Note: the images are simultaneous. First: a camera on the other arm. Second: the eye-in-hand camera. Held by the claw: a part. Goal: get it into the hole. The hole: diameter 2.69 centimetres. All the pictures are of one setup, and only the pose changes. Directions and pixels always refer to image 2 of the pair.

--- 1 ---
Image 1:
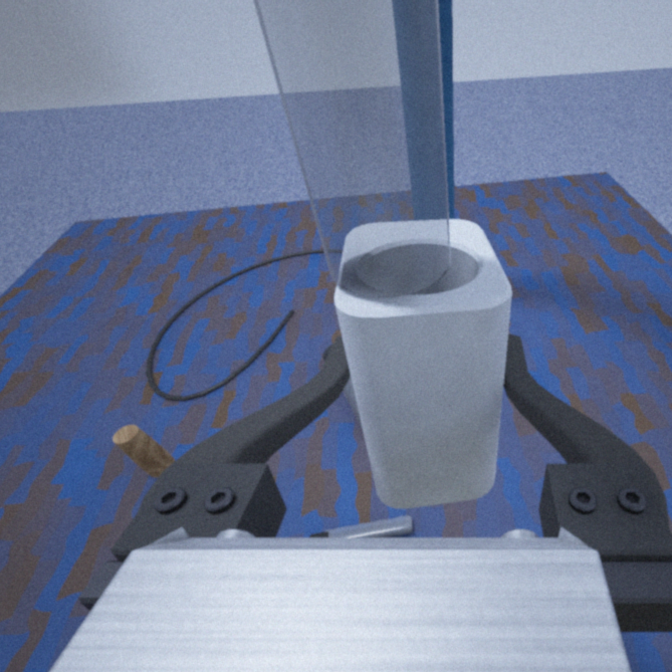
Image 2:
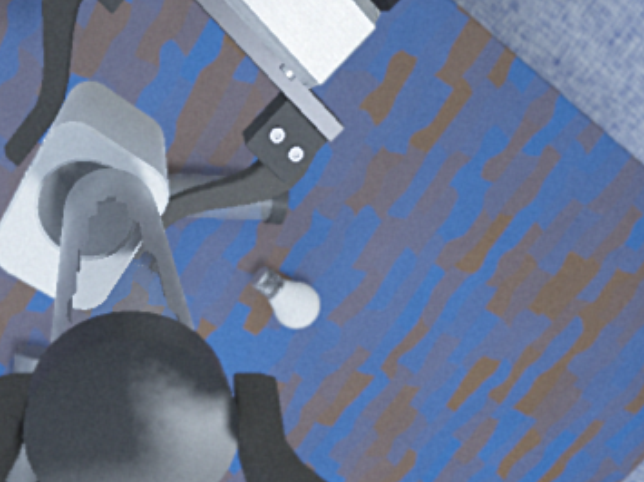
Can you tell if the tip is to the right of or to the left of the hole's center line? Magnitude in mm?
7.0 mm right
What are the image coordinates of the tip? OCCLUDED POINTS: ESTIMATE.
(111, 215)

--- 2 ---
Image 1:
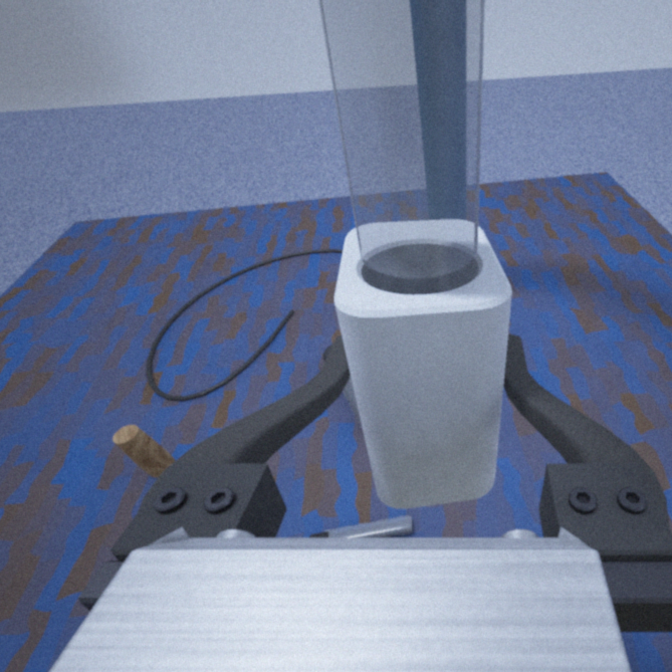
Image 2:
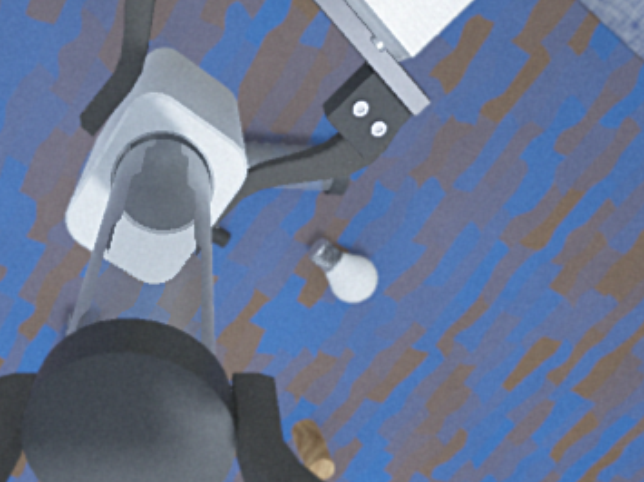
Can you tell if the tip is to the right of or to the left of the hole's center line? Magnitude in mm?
0.0 mm
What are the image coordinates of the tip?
(162, 187)
